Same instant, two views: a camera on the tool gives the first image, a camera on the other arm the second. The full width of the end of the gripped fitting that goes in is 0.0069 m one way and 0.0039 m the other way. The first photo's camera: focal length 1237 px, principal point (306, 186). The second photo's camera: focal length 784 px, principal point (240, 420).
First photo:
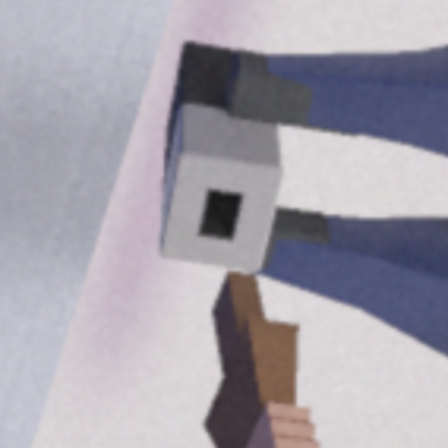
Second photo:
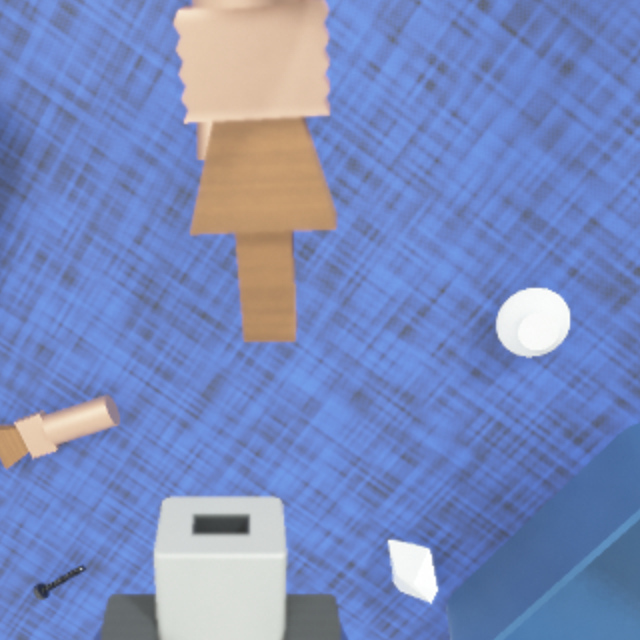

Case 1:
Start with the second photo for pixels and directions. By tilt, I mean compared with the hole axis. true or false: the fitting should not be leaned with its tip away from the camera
true
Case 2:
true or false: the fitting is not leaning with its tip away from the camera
false
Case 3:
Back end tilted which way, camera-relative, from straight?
Toward the camera.
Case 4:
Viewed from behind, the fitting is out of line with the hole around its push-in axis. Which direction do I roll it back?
Counterclockwise
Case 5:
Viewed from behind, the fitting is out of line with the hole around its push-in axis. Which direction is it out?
Clockwise
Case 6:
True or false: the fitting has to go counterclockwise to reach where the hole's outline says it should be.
True.
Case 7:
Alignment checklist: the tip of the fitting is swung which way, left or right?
right
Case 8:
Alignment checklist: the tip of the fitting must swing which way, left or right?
left
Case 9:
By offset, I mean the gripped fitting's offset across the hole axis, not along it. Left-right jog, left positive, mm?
7 mm
